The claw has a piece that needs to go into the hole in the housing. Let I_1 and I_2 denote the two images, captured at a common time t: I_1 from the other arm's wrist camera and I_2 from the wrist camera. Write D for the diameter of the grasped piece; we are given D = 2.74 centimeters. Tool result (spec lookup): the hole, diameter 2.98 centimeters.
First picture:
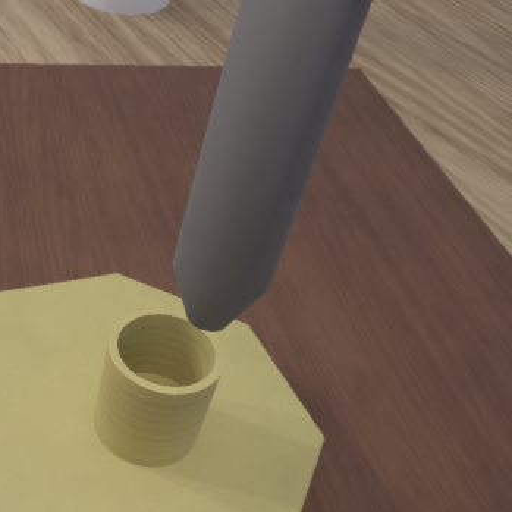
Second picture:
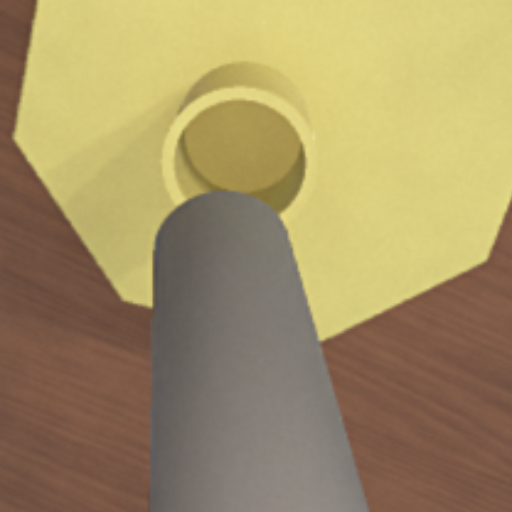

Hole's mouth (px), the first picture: (166, 349)
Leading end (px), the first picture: (206, 319)
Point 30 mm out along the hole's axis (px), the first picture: (187, 273)
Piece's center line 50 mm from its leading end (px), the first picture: (256, 157)
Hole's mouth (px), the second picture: (239, 164)
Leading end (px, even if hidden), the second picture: (217, 217)
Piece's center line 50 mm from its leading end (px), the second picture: (234, 348)
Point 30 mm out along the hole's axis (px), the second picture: (234, 205)
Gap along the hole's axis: 12.5 mm
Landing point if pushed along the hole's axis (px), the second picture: (220, 200)
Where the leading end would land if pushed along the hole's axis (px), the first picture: (197, 348)
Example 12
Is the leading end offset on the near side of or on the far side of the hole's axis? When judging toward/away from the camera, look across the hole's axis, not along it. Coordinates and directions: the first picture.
Far side
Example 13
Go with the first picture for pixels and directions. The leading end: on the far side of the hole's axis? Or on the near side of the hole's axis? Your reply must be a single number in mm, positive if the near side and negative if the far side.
-3.8
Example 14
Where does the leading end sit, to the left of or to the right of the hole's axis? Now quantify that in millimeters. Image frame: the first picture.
Right, 8.6 mm
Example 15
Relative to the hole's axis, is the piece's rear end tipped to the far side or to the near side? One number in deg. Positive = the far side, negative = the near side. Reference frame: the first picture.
10
